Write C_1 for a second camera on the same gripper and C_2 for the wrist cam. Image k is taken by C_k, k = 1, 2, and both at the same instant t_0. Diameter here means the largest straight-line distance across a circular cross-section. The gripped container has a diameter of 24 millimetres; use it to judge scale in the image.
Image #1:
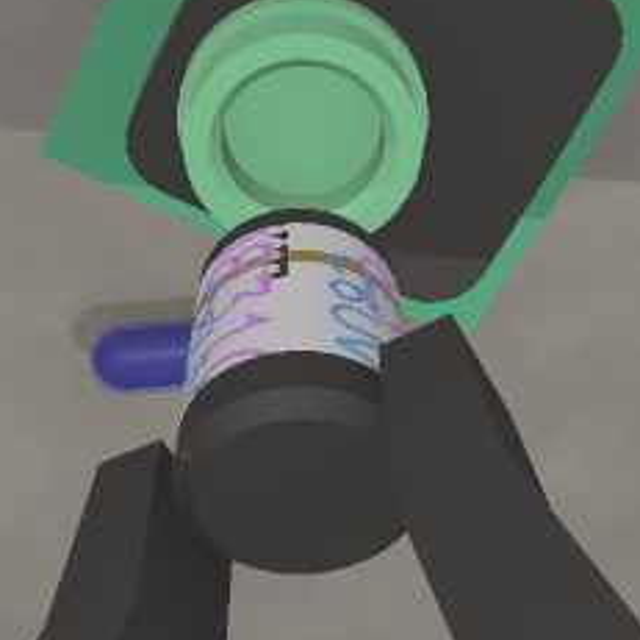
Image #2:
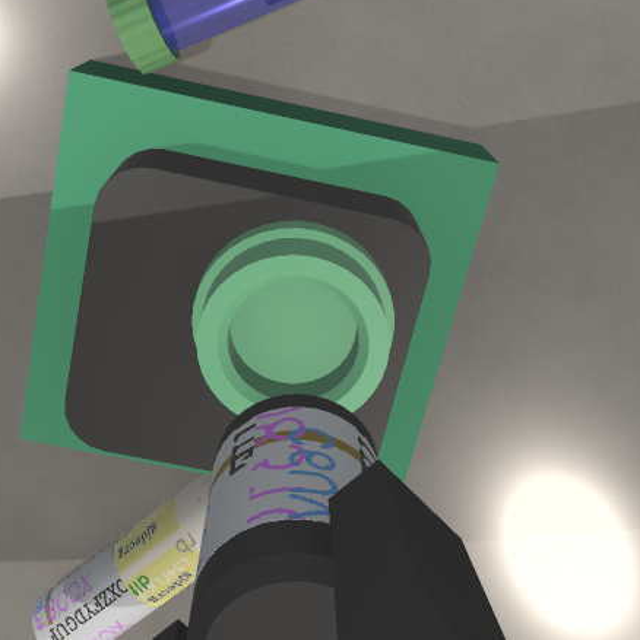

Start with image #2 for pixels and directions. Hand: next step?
Shift the gripped container 0.6 mm left. Then guide it straight in.
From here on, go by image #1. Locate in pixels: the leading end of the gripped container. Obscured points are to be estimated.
(298, 287)
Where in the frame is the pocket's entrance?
(303, 148)
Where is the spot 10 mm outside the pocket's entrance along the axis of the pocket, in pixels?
(303, 176)
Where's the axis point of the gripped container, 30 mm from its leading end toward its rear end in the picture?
(299, 444)
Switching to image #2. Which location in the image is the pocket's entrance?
(293, 346)
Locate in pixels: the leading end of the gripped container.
(296, 459)
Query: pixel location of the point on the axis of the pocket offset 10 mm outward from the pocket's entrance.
(292, 369)
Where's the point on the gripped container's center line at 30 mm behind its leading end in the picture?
(296, 601)
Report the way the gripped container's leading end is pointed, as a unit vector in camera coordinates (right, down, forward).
[0.00, -0.32, 0.95]
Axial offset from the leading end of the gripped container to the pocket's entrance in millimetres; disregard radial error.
40.5 mm
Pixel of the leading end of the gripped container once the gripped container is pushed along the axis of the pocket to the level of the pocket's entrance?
(296, 343)
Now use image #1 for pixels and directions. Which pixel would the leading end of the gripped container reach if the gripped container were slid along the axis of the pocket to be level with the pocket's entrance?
(298, 150)
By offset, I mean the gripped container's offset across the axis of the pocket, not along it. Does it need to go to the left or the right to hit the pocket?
right
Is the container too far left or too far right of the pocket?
left
